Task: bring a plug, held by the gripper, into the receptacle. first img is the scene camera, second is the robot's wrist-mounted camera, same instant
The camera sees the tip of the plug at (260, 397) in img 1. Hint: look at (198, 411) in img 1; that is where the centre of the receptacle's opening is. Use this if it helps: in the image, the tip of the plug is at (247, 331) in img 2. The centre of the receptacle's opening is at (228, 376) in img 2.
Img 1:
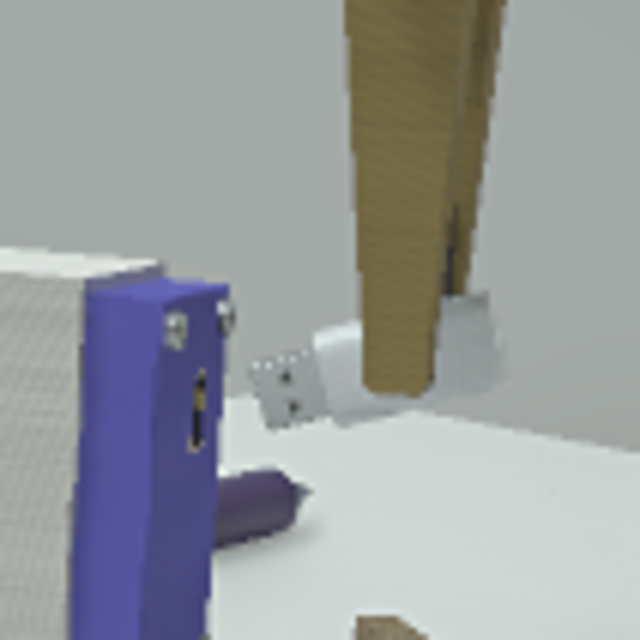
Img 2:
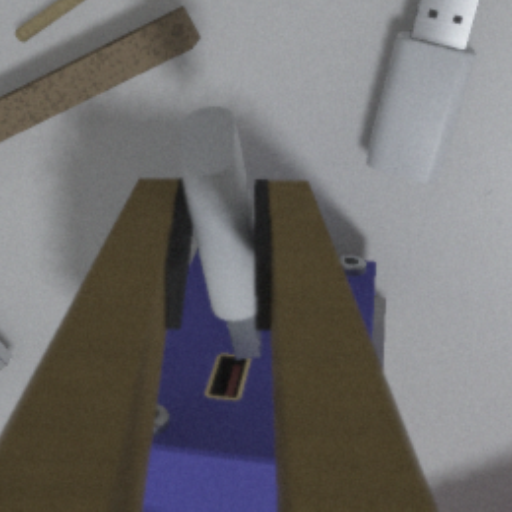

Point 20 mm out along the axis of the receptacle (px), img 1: (307, 423)
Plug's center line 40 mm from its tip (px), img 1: (483, 341)
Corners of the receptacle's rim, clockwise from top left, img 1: (196, 377), (204, 375), (200, 445), (191, 449)
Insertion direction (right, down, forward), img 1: [-0.96, -0.11, 0.27]
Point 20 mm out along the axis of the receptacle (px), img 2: (229, 277)
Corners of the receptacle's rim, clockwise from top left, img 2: (221, 355), (247, 358), (236, 398), (208, 395)
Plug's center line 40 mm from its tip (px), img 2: (210, 153)
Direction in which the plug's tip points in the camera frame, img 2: [0.15, 0.84, 0.53]
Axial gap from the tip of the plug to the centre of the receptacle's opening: 12.1 mm
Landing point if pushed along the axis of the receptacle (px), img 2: (246, 392)
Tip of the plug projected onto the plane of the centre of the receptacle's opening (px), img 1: (193, 390)
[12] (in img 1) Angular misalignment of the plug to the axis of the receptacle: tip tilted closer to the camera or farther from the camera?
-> Closer
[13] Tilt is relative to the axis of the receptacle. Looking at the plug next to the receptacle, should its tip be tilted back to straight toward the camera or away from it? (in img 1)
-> Its tip should be tilted back away from the camera.
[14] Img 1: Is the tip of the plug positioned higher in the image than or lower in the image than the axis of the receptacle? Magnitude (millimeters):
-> Higher, 3.6 mm
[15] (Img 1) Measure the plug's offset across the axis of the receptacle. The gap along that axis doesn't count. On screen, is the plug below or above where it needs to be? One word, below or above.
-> above
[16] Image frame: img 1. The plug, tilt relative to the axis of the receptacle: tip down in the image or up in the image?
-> Down
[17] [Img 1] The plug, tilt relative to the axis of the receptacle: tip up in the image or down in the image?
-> Down
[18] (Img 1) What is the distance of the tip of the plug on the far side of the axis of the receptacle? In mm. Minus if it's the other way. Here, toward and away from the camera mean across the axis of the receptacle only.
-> -4.5
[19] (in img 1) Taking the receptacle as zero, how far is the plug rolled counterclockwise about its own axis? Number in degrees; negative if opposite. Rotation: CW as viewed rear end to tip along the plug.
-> 9
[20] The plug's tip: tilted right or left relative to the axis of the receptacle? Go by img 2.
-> Right
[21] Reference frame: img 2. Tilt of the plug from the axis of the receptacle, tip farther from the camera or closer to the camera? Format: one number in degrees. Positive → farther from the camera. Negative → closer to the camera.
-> 18
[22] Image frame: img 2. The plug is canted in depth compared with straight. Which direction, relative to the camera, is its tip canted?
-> Away from the camera
